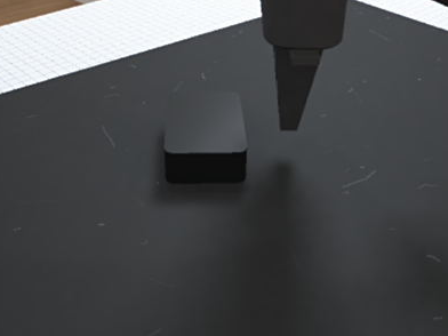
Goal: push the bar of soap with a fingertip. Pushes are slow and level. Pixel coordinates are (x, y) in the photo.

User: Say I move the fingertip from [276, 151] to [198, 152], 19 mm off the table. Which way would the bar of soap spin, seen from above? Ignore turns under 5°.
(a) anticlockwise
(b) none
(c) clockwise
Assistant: c
